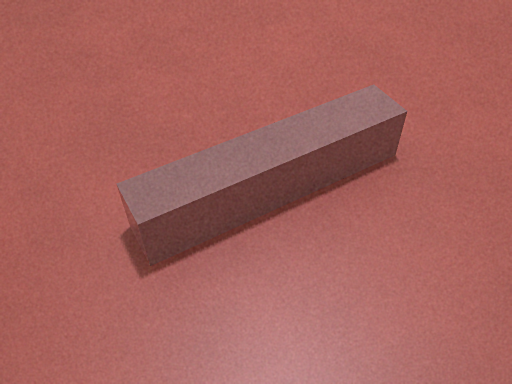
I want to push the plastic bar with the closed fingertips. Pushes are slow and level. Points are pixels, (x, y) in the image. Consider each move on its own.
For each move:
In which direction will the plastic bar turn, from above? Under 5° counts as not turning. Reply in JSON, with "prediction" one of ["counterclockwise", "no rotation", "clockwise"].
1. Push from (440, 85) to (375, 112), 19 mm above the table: {"prediction": "no rotation"}
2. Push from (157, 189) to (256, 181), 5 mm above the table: {"prediction": "counterclockwise"}
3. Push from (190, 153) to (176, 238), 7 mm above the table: {"prediction": "counterclockwise"}
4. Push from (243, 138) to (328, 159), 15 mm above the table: {"prediction": "clockwise"}
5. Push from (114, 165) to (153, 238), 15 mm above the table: {"prediction": "counterclockwise"}
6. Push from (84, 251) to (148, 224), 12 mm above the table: {"prediction": "no rotation"}
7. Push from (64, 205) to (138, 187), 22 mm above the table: {"prediction": "no rotation"}
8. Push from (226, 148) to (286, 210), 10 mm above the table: {"prediction": "counterclockwise"}
